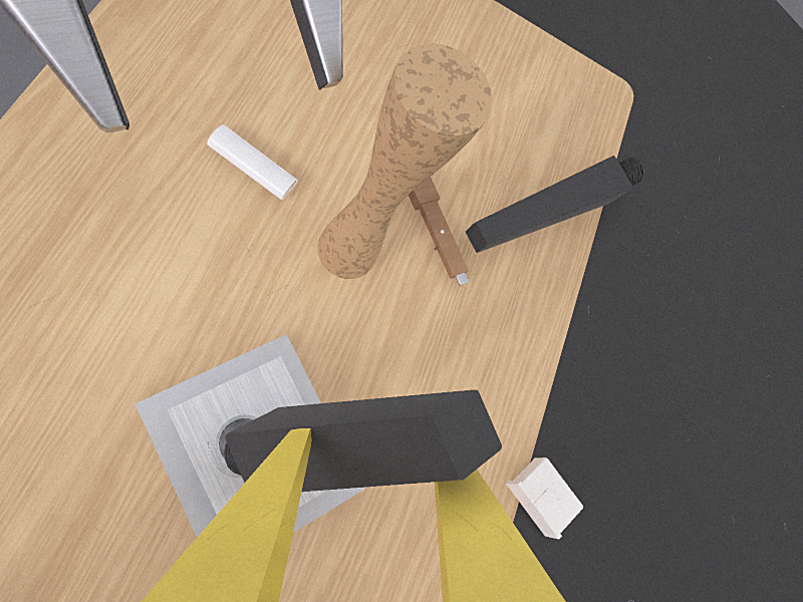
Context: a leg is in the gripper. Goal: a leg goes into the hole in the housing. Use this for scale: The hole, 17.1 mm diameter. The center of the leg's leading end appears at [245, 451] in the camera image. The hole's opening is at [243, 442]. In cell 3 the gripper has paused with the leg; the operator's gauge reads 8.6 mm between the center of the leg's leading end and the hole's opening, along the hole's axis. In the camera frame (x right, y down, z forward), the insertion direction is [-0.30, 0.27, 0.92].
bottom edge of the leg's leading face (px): [244, 473]
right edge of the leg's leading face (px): [265, 452]
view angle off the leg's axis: 20.4 degrees
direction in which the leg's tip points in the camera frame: [-0.58, 0.24, 0.78]
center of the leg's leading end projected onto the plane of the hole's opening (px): [244, 452]
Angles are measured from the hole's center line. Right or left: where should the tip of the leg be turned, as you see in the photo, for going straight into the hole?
right
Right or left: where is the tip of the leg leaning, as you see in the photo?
left
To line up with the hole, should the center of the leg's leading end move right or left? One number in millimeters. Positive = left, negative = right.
+0.5
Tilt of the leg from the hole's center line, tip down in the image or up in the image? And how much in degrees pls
0.6 degrees down
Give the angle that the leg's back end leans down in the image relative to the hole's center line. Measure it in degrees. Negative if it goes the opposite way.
-0.6
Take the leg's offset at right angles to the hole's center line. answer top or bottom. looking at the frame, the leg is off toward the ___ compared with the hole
bottom
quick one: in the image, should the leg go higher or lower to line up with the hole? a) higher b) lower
a
